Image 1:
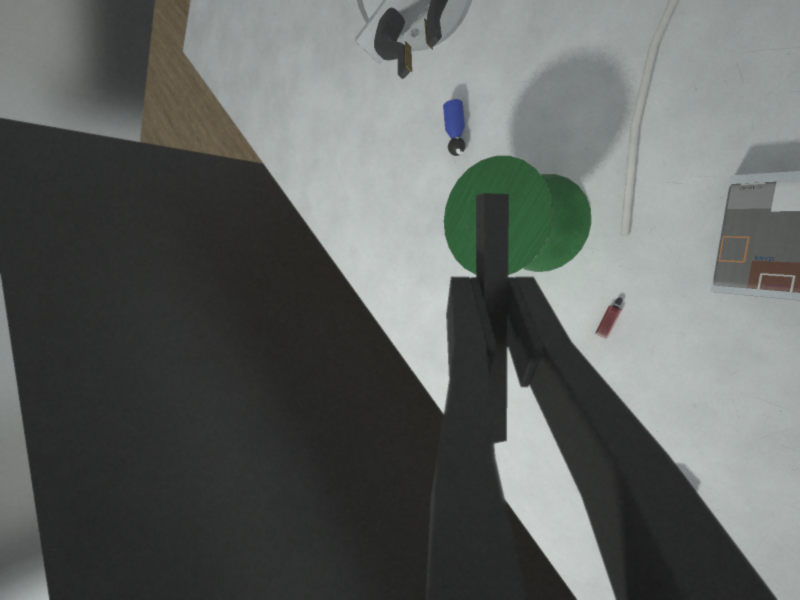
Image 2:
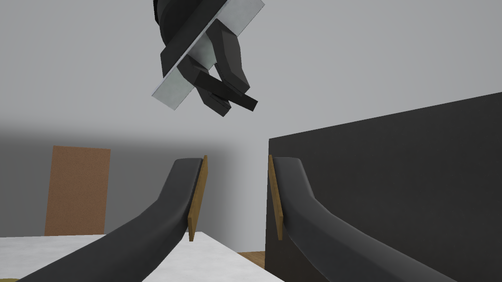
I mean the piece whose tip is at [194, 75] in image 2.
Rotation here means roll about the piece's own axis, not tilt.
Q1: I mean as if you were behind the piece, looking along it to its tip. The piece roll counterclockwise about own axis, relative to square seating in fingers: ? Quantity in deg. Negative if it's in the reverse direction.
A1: -18

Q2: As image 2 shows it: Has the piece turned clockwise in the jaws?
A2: no

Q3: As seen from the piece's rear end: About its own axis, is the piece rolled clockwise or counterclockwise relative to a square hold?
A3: clockwise

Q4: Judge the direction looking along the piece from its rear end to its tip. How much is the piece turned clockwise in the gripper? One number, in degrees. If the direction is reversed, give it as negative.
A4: 18
